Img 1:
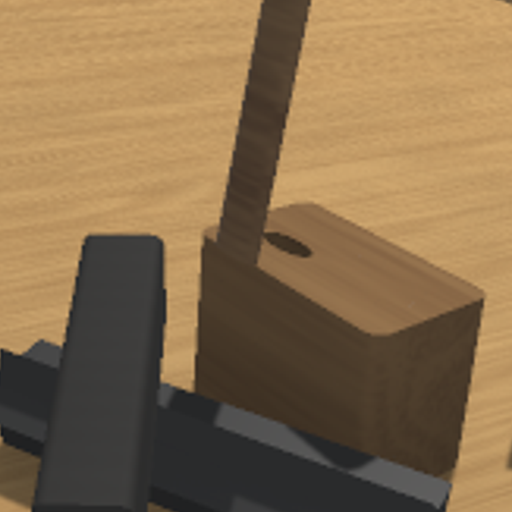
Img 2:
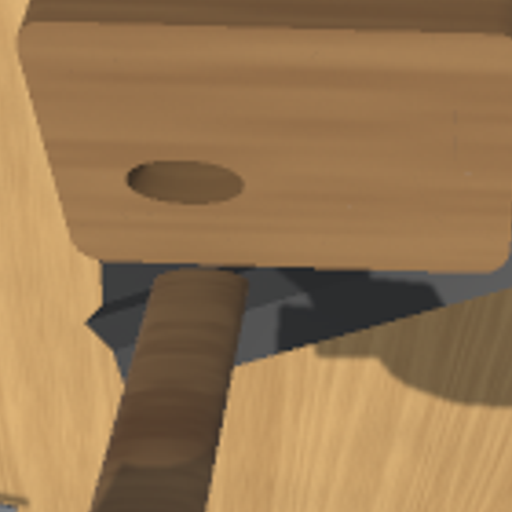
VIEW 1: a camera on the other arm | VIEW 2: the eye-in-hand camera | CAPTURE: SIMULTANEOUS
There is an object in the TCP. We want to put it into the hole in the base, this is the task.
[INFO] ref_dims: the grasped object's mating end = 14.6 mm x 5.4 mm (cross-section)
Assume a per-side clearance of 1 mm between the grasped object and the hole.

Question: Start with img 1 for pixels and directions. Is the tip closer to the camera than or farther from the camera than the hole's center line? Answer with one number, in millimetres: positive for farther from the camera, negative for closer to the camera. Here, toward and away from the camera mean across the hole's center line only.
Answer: -12
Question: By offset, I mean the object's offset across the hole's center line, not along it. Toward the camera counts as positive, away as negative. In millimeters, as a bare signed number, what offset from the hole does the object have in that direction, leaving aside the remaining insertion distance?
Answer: 12
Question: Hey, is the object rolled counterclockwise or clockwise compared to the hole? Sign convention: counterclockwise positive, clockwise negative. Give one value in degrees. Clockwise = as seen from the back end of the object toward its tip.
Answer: 1
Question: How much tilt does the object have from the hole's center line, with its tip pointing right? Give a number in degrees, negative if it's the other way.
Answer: -7
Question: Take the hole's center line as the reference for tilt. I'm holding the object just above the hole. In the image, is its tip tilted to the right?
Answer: No
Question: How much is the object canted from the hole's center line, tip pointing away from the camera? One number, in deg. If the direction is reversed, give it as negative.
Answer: -5
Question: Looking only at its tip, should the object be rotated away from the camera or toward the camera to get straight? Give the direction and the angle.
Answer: Away from the camera, 5°
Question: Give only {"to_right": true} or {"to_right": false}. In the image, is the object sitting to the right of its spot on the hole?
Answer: {"to_right": false}
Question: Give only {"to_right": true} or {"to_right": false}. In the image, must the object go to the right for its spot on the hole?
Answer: {"to_right": true}
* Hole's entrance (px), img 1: (287, 244)
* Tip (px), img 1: (236, 253)
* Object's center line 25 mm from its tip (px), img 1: (255, 156)
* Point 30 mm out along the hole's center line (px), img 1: (297, 132)
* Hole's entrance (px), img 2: (184, 182)
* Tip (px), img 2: (201, 283)
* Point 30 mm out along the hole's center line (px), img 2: (152, 338)
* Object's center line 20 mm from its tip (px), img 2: (181, 367)
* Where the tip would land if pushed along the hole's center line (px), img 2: (203, 275)
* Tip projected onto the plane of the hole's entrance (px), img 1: (235, 260)
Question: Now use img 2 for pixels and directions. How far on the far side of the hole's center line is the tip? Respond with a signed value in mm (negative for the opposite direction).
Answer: 16
